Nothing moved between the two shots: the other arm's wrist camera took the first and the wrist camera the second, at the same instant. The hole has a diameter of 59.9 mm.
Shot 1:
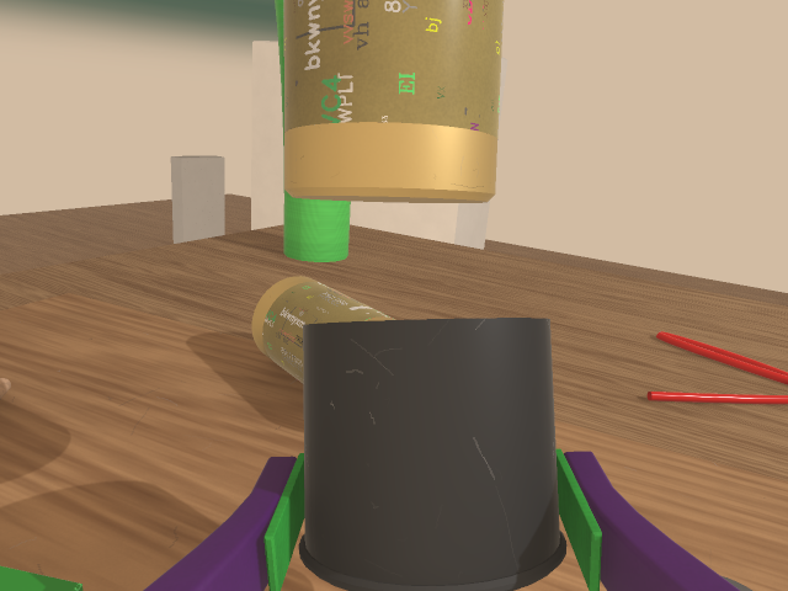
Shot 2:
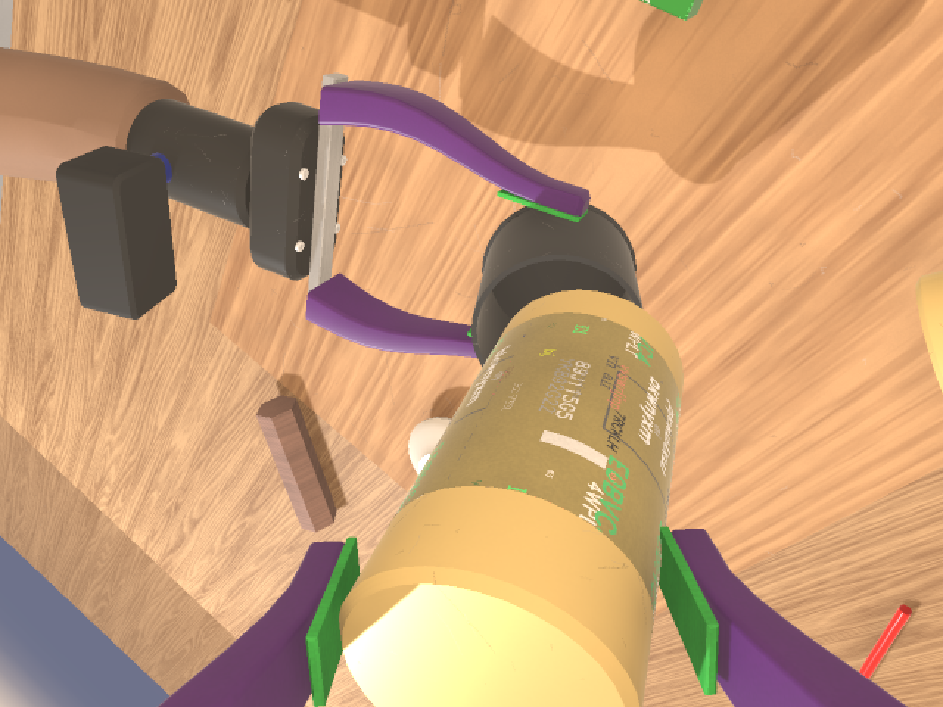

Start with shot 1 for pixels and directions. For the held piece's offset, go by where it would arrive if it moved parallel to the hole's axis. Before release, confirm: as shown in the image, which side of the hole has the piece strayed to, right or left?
Left
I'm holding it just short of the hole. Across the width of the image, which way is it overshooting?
To the left.
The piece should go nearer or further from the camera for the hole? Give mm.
Nearer, 8 mm.
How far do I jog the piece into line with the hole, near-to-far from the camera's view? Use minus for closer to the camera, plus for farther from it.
-8 mm
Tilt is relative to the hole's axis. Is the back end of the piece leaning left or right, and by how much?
Right, 3°
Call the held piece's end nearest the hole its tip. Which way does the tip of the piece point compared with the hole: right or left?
Left
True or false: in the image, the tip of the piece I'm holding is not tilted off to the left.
False
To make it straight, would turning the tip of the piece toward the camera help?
Yes
